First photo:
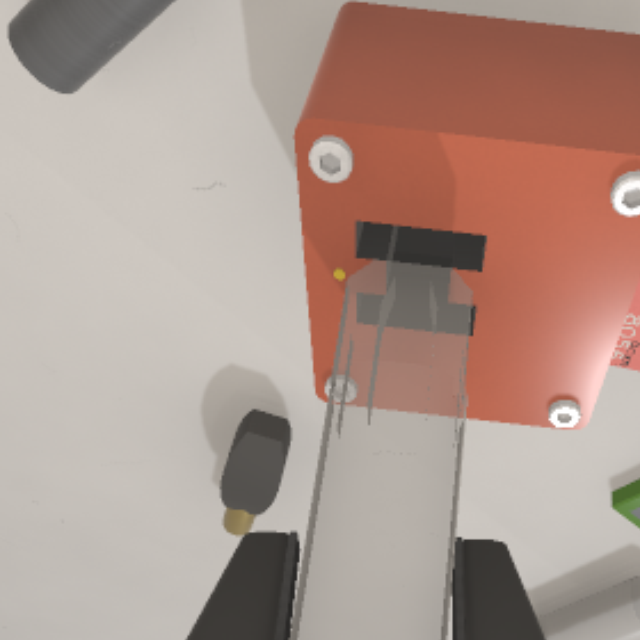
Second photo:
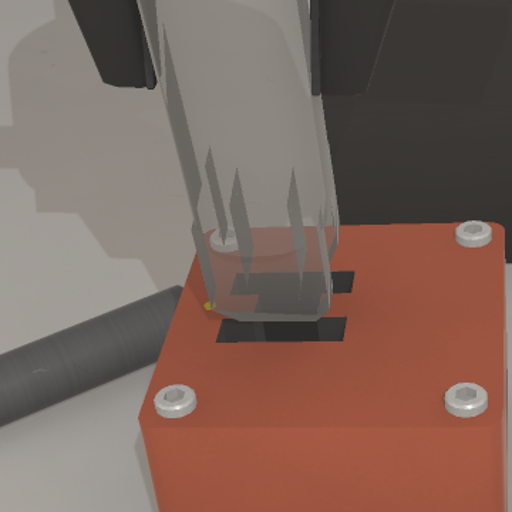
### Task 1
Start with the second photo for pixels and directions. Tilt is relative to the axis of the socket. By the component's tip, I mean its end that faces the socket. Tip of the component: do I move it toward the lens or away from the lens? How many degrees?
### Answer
Toward the lens, 14°
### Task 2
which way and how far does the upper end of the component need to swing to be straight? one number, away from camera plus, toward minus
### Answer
+14°
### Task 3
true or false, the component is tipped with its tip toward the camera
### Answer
false
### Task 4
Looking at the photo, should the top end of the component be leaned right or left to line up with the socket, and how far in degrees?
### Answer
Right, 2°
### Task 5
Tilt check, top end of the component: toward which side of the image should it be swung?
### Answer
Right
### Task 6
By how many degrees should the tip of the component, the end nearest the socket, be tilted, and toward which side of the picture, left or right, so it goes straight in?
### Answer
2° to the left
